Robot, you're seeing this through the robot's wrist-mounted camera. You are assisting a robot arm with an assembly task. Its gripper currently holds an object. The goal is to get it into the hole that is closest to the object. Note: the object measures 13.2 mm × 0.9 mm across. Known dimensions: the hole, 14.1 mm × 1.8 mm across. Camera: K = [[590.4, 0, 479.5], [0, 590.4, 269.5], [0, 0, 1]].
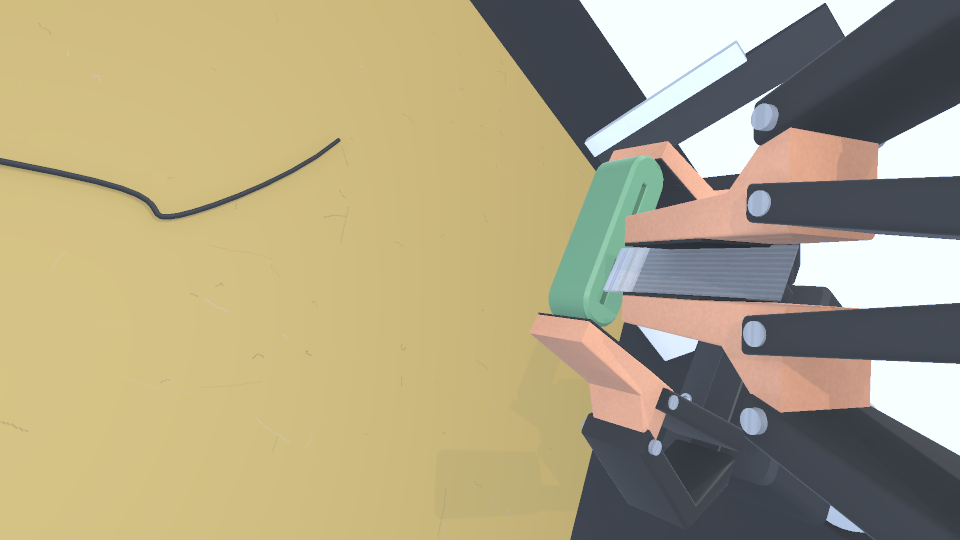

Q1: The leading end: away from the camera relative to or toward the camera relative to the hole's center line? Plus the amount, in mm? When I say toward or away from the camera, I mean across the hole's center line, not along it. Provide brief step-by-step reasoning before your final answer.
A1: Leading end at (613, 269), hole at (610, 282)
Gap along the axis ≈ 8.2 mm
Pushed straight in, it lands at (591, 269)
Its miss has a component of 18.9 px toward the camera
Scale that way ≈ 2.5 px/mm
Offset = 18.9 / 2.5 = 7.6 mm
Final answer: Toward, 7.6 mm
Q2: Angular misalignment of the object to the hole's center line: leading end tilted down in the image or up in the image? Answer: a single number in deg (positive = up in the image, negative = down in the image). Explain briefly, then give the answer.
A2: Leading end at (613, 269)
30 mm back along its center line: (711, 271)
If it were straight, that would be at (711, 271)
The difference has a component of 0.0 px up in the image
At about 4.38 px/mm, that's 0.0 / 4.38 = 0.0 mm
Its tail end leans asin(0.0 / 30) = 0° that way
Final answer: 0
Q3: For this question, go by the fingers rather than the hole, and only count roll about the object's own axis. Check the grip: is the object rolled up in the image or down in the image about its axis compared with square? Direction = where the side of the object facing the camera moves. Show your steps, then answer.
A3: Across its leading end, its midline runs from (603, 290) to (622, 249)
Square in the fingers, that would run from (612, 294) to (614, 245)
So it's rolled about 29° up in the image
Final answer: Up
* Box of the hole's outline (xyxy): [600, 259, 619, 305]
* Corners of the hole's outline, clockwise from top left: (616, 259), (619, 261), (604, 305), (600, 302)
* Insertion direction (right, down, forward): [-0.56, -0.01, 0.83]
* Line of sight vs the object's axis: 47°
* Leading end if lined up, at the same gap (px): (631, 282)
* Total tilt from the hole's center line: 0°
